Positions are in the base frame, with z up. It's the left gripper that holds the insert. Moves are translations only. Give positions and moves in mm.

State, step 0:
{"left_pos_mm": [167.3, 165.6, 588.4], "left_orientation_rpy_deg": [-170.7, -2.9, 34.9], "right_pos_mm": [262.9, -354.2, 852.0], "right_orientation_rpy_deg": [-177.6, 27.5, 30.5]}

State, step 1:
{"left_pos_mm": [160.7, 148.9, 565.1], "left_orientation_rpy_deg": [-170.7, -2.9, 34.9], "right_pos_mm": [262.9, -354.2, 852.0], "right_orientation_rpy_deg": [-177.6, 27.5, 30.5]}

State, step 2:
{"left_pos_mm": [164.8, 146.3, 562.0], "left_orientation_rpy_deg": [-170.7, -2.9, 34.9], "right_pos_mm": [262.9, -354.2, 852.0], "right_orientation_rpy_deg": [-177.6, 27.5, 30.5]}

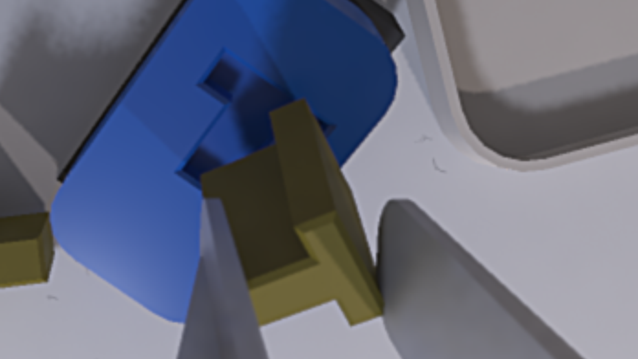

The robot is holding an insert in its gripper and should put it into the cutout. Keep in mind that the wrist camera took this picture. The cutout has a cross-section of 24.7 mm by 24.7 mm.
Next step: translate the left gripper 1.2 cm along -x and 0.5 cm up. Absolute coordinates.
[152.8, 146.3, 567.0]
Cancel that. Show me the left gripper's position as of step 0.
[167.3, 165.6, 588.4]
